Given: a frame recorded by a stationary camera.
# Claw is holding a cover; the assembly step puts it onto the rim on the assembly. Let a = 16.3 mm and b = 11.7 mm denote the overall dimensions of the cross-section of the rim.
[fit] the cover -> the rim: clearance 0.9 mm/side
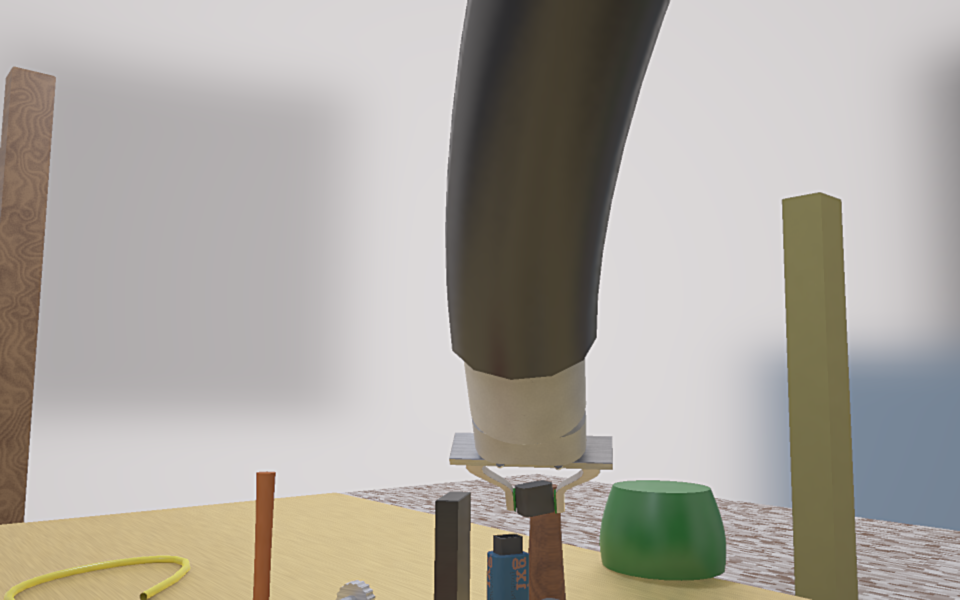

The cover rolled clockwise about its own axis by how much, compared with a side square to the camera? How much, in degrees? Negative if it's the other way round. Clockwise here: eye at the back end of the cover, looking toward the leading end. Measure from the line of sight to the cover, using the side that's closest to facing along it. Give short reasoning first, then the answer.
Across its leading end, its midline runs from [520, 515] to [551, 509]
Square to the camera, that would run from [519, 514] to [553, 510]
So it's rolled about 24° counterclockwise
Answer: -24
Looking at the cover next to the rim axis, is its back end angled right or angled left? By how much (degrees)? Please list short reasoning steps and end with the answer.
Leading end at [536, 512]
10 mm back along its center line: [534, 496]
If it were straight, that would be at [536, 496]
The difference has a component of 1.8 px left
At about 1.59 px/mm, that's 1.8 / 1.59 = 1.1 mm
Its back end leans asin(1.1 / 10) = 6° that way, so its leading end points right
Answer: Left, 6 degrees
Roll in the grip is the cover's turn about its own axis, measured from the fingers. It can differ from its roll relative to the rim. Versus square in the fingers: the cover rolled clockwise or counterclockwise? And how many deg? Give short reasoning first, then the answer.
Across its leading end, its midline runs from [520, 515] to [551, 509]
Square in the fingers, that would run from [519, 513] to [553, 511]
So it's rolled about 31° counterclockwise
Answer: Counterclockwise, 31 degrees
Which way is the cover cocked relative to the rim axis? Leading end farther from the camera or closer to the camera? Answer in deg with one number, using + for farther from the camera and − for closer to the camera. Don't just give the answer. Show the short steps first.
If it were straight, the cover would be seen about 81° from end-on
It's seen about 77° from end-on
Its back end leans 81 - 77 = 4° closer to the camera, so its leading end points farther from the camera
Answer: 4
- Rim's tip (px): [508, 535]
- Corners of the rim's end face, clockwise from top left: [492, 535], [515, 533], [524, 536], [500, 538]
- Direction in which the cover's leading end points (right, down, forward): [0.11, 0.99, -0.06]
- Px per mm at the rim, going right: 1.6
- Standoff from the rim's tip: 13.0 mm
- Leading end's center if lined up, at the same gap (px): [508, 514]
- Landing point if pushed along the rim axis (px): [536, 533]
